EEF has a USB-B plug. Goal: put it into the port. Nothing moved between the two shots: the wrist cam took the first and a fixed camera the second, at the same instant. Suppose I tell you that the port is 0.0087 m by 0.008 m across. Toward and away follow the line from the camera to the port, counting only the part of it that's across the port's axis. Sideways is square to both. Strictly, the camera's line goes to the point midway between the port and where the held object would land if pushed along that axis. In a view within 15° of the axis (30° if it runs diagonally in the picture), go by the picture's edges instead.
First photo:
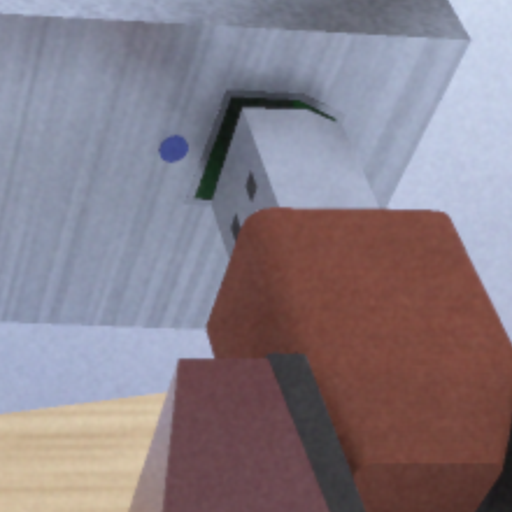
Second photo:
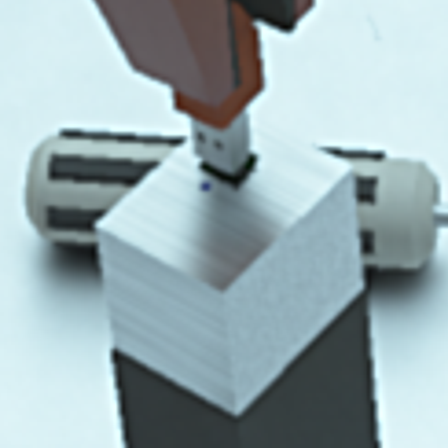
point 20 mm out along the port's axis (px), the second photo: [221, 73]
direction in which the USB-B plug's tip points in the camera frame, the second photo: [0.09, 0.84, 0.54]
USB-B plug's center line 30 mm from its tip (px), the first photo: [404, 487]
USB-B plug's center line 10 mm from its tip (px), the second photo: [220, 108]
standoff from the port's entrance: 0.17 cm
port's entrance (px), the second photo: [231, 162]
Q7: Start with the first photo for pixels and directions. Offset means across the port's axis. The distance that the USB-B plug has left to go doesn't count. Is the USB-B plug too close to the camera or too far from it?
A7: Too close
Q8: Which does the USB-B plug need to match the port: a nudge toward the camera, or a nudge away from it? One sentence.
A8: It needs a nudge away from the camera.
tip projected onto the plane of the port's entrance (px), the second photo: [226, 160]
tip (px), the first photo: [276, 156]
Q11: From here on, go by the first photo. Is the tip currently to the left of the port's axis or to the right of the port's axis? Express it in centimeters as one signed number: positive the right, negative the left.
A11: 0.05
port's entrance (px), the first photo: [266, 151]
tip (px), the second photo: [225, 152]
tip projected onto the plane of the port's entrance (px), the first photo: [270, 141]
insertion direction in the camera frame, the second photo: [0.09, 0.84, 0.54]
